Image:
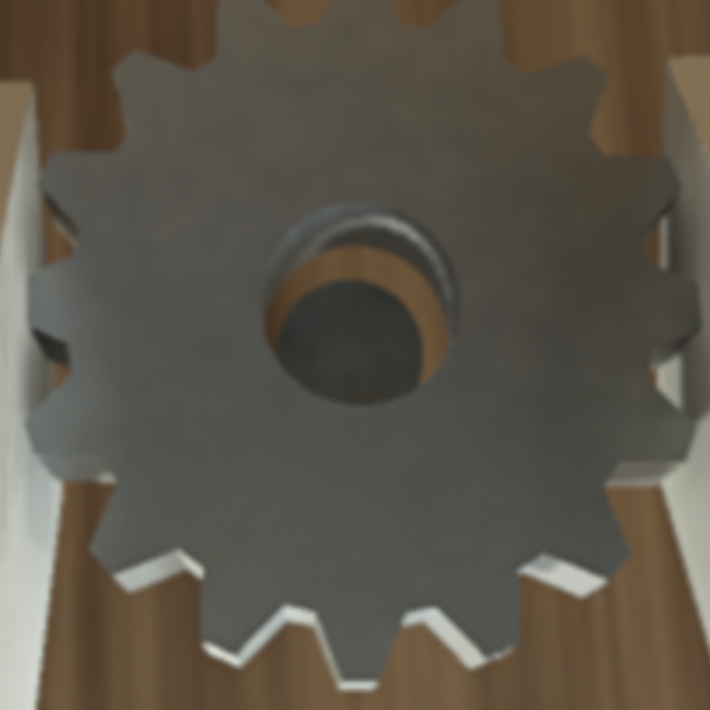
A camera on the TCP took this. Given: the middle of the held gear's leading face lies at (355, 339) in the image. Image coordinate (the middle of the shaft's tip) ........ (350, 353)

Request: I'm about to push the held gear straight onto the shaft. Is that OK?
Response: Yes. It's lined up and straight, so slide it straight on.
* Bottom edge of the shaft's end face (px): (350, 430)
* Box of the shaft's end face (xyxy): [276, 279, 423, 430]
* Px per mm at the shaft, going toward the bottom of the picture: 20.0
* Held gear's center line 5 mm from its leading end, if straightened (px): (357, 321)
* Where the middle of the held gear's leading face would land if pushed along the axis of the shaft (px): (354, 342)
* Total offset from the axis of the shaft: 0.06 cm
